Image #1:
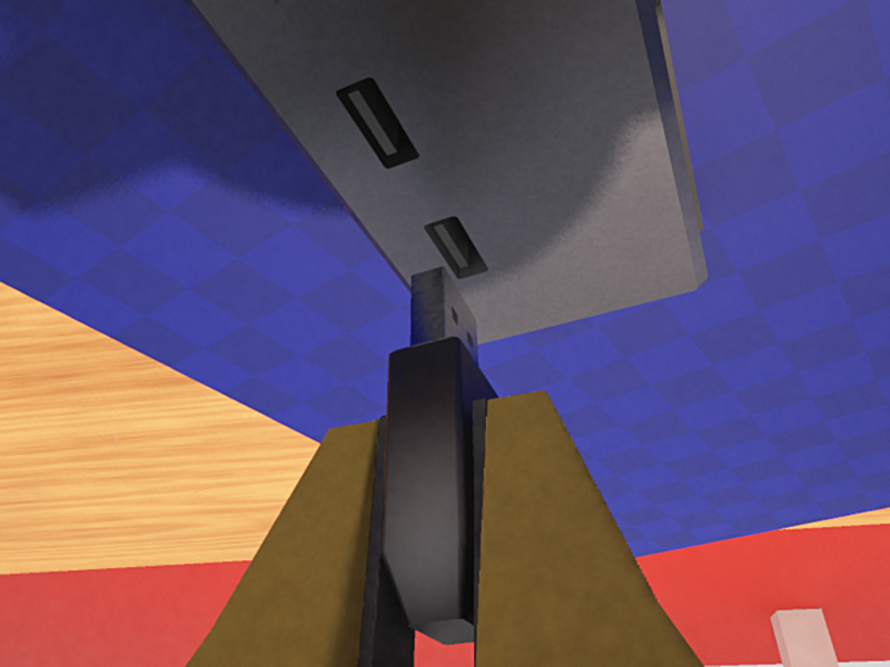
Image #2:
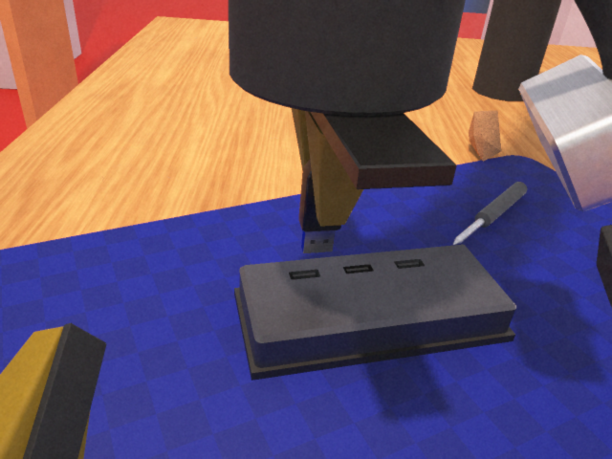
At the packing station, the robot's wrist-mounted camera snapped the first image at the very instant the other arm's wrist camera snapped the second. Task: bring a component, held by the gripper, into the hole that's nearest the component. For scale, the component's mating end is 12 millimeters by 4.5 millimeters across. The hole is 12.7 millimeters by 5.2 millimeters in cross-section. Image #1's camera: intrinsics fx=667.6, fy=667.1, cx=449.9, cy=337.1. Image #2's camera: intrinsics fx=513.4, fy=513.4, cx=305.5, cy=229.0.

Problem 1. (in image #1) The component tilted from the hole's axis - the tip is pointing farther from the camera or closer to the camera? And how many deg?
1° farther
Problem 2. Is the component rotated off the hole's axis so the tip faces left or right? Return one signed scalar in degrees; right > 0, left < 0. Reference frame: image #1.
-1
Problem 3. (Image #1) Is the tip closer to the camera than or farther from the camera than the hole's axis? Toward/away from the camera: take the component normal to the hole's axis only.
Closer
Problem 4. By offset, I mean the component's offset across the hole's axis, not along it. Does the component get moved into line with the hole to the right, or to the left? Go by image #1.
right
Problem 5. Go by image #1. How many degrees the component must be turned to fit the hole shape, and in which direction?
2° counterclockwise
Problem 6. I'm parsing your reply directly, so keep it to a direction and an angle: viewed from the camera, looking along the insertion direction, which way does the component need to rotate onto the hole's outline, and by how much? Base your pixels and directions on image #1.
counterclockwise 2°
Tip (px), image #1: (445, 297)
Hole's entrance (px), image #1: (457, 249)
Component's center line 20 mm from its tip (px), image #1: (448, 434)
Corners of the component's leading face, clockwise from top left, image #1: (410, 273), (443, 264), (476, 319), (446, 327)
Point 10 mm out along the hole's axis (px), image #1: (457, 302)
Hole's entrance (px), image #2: (304, 274)
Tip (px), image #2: (316, 249)
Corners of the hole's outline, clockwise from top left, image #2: (288, 272), (317, 269), (321, 276), (290, 280)
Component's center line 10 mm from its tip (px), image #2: (319, 229)
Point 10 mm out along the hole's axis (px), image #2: (306, 254)
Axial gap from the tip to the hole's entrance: 12.1 mm
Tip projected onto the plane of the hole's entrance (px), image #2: (314, 273)
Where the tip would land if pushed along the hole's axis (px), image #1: (445, 230)
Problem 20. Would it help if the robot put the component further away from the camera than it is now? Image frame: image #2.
No
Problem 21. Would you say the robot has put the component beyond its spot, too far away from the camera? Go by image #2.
Yes
